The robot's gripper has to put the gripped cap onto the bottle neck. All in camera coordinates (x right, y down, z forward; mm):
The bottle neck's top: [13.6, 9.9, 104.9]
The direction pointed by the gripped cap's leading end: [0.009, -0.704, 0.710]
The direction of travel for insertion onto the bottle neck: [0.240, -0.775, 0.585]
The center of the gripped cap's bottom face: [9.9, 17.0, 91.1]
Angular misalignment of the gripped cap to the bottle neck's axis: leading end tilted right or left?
left

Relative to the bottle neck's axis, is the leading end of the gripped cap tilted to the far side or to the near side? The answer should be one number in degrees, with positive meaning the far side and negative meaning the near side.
8

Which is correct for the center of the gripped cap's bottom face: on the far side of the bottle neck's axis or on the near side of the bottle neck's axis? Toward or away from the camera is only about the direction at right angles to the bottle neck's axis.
near side
